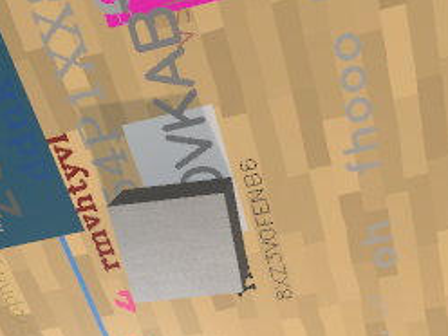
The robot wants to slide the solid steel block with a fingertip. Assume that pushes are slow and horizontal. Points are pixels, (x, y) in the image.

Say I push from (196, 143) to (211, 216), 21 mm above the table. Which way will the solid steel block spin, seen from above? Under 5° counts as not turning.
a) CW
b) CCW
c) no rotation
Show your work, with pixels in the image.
In the image, it goes mostly down.
The center of mass is at (182, 240). Projected to the push's height, it's at (179, 246).
The push's line passes right of the center of mass.
Pushing down, right of the center of mass, turns it clockwise.
Answer: a
